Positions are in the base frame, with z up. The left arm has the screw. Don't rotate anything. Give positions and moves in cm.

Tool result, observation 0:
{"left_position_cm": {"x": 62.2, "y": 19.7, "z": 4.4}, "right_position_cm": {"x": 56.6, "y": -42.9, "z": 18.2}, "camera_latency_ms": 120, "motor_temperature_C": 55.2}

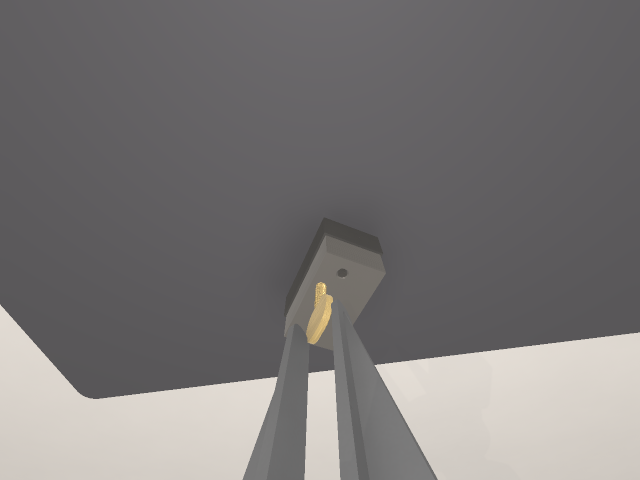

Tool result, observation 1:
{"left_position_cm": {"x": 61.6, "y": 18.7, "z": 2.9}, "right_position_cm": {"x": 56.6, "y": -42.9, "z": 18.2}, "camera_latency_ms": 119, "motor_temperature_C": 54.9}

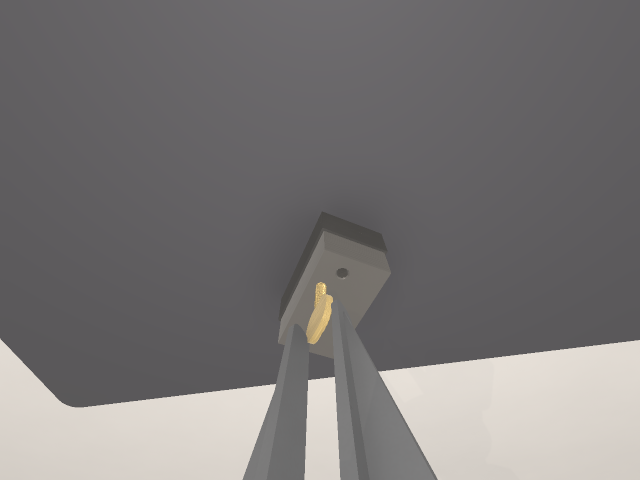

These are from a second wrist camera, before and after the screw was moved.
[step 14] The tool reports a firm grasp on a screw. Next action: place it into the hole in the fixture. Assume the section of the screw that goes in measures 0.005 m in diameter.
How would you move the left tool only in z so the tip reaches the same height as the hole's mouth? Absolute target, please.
{"x": 61.6, "y": 18.7, "z": 1.9}
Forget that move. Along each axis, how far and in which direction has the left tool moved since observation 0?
{"x": -0.6, "y": -1.0, "z": -1.5}
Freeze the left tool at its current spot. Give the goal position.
{"x": 61.6, "y": 18.7, "z": 2.9}
